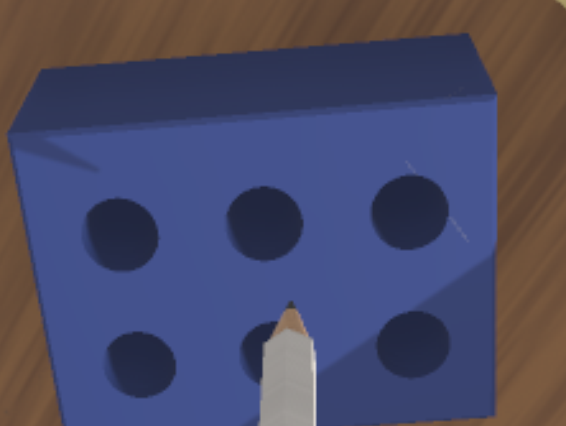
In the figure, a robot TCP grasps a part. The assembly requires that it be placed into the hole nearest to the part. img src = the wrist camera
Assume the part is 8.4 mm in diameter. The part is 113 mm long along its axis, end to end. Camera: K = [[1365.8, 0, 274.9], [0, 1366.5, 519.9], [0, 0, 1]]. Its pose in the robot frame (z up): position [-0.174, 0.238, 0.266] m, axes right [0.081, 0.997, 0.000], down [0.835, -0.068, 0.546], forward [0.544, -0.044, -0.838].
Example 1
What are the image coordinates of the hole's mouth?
(264, 224)

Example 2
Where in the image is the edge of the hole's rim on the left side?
(225, 224)

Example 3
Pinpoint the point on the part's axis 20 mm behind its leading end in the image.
(289, 360)

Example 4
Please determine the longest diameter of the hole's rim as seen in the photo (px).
78 px

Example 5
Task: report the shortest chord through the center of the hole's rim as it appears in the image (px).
74 px

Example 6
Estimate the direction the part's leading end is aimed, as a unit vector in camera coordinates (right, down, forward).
[0.02, -0.56, 0.83]

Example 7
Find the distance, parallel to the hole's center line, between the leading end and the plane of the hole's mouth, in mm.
22.3 mm

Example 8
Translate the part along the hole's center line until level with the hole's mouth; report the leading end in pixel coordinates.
(289, 250)

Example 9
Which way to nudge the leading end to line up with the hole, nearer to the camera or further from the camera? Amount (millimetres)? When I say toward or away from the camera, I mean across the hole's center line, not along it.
Nearer, 4.8 mm

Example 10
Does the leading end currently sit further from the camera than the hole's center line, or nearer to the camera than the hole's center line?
Further

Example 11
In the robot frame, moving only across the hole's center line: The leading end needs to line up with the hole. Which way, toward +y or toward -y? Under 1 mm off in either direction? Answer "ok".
-y

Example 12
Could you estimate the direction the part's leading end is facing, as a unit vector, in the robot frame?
[-0.01, 0.02, -1.00]

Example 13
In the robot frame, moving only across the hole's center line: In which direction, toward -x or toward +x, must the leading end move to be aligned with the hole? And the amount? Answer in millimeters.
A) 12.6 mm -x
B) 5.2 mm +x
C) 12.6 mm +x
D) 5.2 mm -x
D

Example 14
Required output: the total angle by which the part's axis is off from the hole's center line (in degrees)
1°
